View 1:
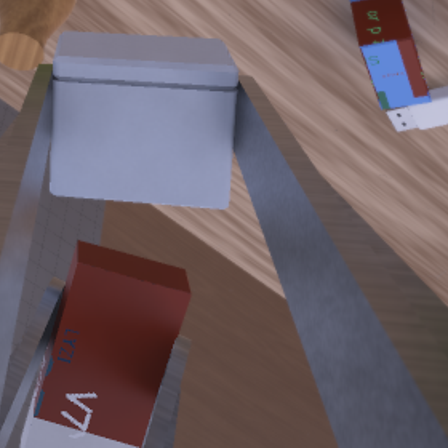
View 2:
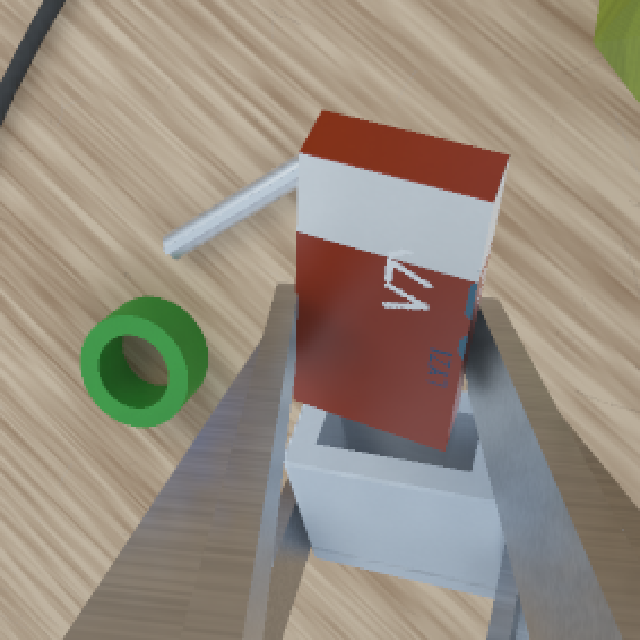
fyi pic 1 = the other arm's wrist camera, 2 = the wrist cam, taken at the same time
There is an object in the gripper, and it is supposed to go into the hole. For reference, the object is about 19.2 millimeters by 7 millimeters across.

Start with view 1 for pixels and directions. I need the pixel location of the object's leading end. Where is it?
[132, 265]
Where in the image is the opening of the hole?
[136, 179]
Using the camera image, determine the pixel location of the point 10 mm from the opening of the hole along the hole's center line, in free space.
[133, 232]
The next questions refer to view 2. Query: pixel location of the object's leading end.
[375, 403]
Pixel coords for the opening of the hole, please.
[398, 430]
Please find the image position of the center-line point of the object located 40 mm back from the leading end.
[401, 169]
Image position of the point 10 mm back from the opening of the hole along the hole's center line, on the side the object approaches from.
[388, 382]
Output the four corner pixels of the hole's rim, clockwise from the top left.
[333, 392], [484, 416], [471, 471], [315, 443]
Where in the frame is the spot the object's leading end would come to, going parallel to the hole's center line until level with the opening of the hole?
[389, 465]
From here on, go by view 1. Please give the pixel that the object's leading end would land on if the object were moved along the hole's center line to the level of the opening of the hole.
[136, 195]
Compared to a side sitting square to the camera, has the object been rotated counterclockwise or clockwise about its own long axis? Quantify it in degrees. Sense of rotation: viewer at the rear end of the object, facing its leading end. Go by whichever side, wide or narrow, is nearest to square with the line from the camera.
clockwise, 13 deg
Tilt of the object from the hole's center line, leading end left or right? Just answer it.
right
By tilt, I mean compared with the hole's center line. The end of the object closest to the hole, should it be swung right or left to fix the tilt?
It should be swung left.
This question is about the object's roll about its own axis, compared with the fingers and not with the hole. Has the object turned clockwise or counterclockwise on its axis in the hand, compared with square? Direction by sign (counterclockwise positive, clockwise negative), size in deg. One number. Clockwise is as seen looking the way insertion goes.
-16
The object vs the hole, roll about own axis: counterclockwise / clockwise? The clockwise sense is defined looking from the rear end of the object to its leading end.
clockwise
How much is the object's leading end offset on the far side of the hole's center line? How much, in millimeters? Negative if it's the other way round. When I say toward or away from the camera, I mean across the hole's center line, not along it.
-5.7
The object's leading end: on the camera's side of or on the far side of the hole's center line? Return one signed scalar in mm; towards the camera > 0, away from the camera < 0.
5.7
